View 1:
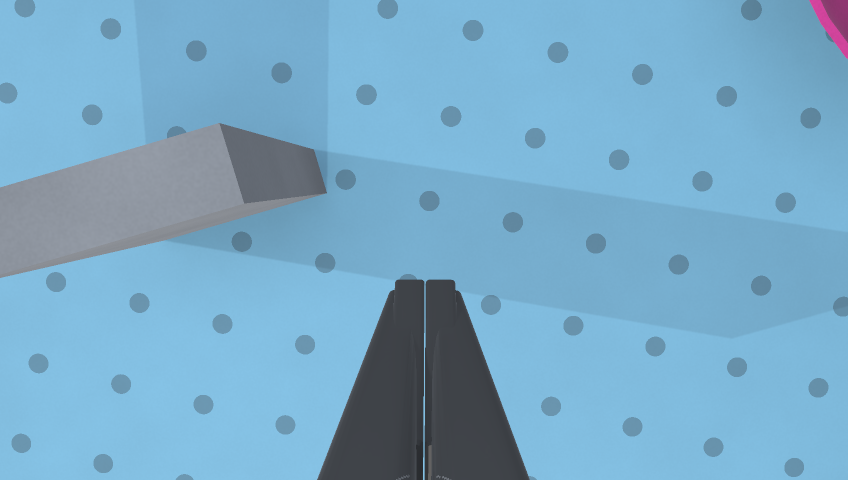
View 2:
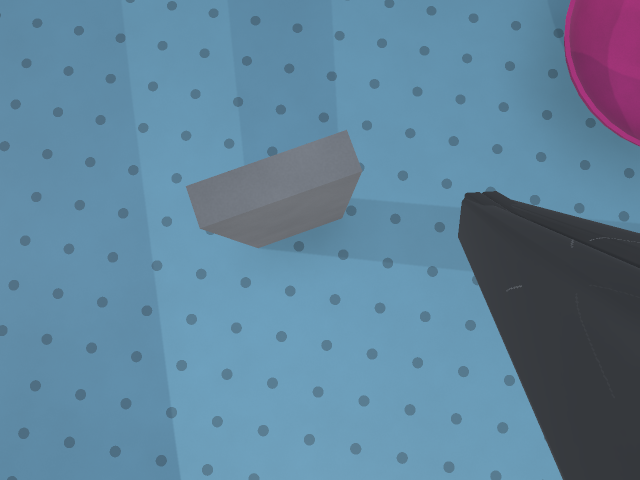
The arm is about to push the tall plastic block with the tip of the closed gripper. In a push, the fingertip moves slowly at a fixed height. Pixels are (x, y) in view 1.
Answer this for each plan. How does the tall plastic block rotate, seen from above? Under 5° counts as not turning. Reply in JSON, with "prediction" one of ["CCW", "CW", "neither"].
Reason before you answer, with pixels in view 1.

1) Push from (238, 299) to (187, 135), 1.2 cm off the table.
Center of mass: (183, 199)
Looking along the push, its line passes 0.7 cm left of the center of mass.
Pushing on the left turns it clockwise.
Answer: {"prediction": "CW"}
